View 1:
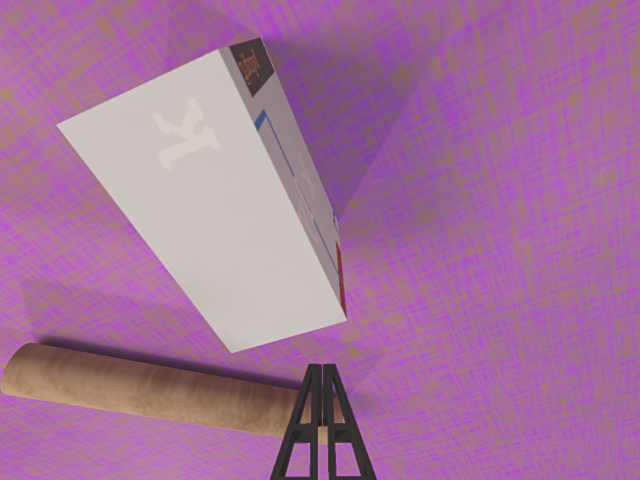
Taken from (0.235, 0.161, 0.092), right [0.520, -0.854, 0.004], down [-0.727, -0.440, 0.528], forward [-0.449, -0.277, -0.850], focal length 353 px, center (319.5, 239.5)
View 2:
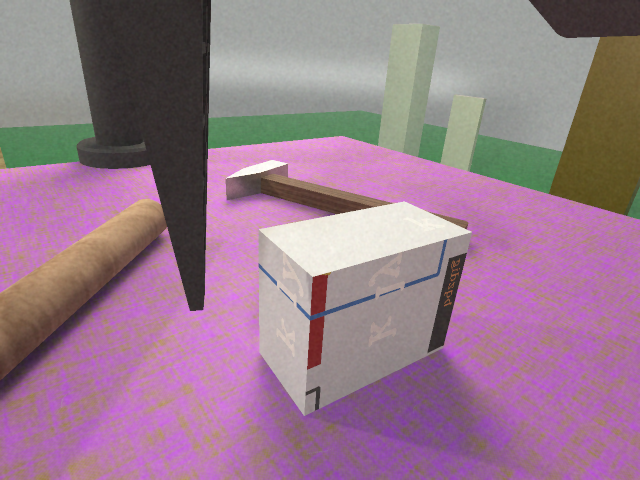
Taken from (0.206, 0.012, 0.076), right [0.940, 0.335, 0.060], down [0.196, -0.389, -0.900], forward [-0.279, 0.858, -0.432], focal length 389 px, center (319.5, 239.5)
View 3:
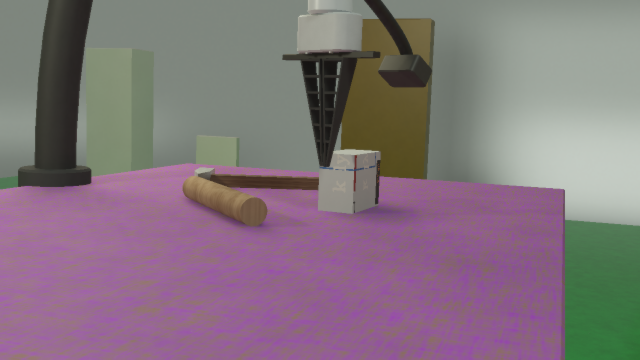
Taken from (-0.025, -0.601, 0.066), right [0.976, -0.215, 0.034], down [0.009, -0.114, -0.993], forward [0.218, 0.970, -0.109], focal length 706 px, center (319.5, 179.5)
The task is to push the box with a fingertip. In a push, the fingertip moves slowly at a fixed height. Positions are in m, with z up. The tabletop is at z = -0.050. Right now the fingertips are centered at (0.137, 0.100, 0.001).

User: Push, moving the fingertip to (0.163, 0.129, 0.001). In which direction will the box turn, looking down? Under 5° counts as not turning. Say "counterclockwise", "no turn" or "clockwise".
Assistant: no turn
